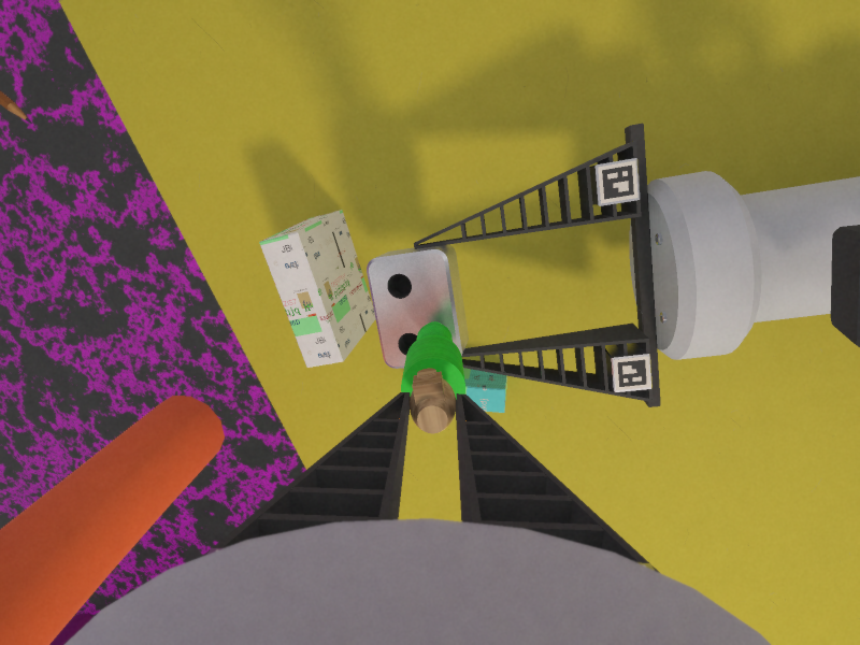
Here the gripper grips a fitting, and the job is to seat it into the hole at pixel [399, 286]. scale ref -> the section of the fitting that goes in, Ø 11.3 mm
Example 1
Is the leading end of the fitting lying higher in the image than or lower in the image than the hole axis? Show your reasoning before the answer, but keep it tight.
Tip at [434, 333], hole at [399, 286]
Gap along the axis ≈ 2.6 mm
Pushed straight in, it lands at [435, 331]
Its miss has a component of 43.5 px down in the image
Scale that way ≈ 2.11 px/mm
Offset = 43.5 / 2.11 = 20.6 mm
So: Lower

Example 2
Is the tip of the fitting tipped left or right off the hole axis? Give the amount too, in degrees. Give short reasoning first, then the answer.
Tip at [434, 333]
50 mm back along its center line: [433, 372]
If it were straight, that would be at [408, 371]
The difference has a component of 24.5 px right
At about 2.7 px/mm, that's 24.5 / 2.7 = 9.1 mm
Its back end leans asin(9.1 / 50) = 10° that way, so its tip points left
So: 10° left

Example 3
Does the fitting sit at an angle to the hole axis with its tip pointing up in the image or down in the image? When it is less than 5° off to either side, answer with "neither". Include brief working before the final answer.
Tip at [434, 333]
50 mm back along its center line: [433, 372]
If it were straight, that would be at [408, 371]
The difference has a component of 0.4 px down in the image
At about 2.59 px/mm, that's 0.4 / 2.59 = 0.2 mm
Its back end leans asin(0.2 / 50) = 0° that way
So: neither

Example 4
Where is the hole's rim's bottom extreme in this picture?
[399, 298]

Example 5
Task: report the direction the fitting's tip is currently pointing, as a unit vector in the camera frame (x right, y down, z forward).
[0.03, -0.27, 0.96]
